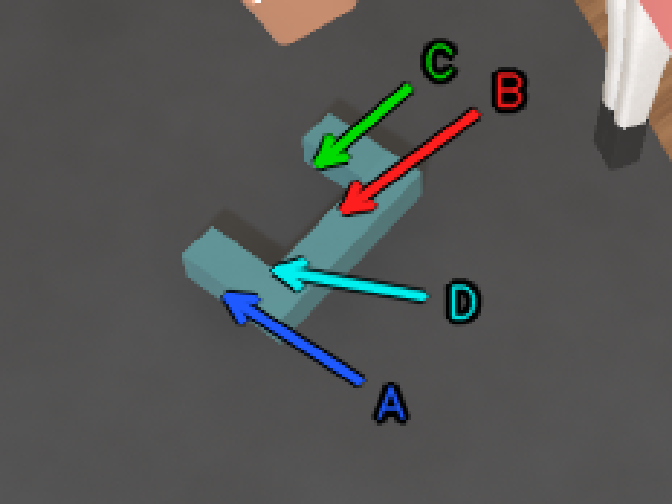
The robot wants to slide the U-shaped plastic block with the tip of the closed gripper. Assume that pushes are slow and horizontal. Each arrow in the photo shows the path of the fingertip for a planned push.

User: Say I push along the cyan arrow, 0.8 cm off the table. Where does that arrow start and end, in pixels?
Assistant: From (422, 296) to (277, 270)

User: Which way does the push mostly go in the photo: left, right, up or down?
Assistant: left

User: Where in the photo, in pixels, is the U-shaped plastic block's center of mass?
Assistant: (316, 231)

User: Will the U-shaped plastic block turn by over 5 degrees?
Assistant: Yes.
